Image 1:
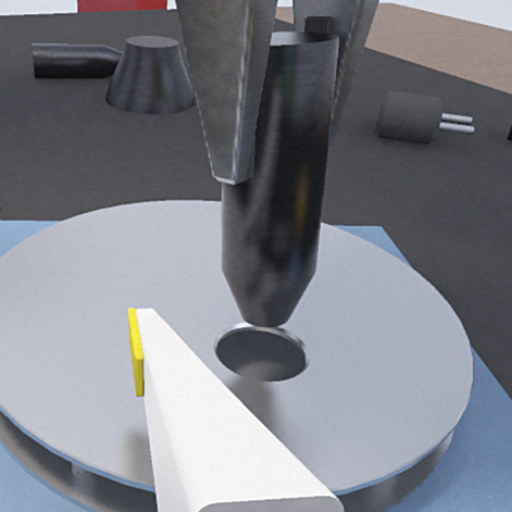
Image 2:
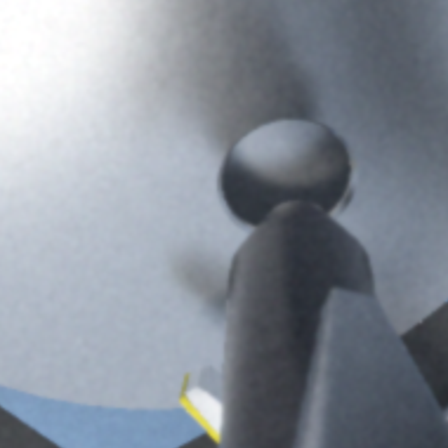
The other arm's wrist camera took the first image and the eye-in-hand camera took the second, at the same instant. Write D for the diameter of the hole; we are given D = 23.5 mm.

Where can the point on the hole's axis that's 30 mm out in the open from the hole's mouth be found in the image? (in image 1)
(279, 249)
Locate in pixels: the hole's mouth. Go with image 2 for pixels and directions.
(287, 183)
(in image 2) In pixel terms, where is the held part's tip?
(297, 231)
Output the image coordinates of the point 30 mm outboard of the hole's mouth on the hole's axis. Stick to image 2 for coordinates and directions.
(316, 290)
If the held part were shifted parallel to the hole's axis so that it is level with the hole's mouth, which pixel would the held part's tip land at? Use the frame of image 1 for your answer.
(258, 353)
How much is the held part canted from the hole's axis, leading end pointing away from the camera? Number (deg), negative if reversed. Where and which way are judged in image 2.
4
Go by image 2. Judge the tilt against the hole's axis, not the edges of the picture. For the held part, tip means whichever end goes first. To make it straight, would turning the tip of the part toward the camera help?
Yes
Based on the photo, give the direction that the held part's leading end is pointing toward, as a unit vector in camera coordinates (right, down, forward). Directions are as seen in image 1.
[0.04, 0.86, 0.51]
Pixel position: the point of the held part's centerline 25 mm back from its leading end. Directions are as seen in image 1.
(270, 219)
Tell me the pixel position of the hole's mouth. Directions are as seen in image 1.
(261, 350)
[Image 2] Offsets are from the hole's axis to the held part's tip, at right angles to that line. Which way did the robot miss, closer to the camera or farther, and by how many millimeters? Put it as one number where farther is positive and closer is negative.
+1.8 mm
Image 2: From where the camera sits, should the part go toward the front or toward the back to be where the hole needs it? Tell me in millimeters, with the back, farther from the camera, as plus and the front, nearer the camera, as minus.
-1.8 mm
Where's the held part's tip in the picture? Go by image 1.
(265, 315)
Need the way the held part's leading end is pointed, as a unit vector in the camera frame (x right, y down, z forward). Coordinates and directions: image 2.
[-0.01, -0.65, 0.76]
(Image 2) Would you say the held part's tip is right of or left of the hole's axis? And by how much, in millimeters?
0.5 mm left
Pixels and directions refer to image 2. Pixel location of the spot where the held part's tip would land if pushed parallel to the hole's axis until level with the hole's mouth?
(287, 192)
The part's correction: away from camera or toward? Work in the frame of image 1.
Away from the camera.
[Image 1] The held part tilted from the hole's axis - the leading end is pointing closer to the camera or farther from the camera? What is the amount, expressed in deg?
4° closer
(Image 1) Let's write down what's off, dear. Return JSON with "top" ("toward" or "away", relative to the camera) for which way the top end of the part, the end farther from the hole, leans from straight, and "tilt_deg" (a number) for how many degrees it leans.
{"top": "away", "tilt_deg": 4}
